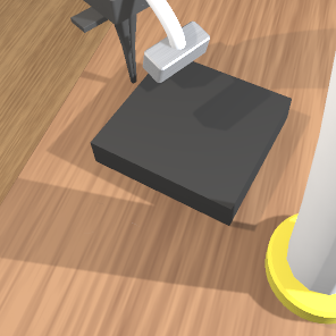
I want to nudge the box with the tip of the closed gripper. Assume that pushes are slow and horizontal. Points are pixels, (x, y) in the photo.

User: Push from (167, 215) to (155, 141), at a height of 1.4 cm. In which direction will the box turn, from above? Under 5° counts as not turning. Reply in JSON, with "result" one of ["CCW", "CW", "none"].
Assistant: {"result": "CW"}
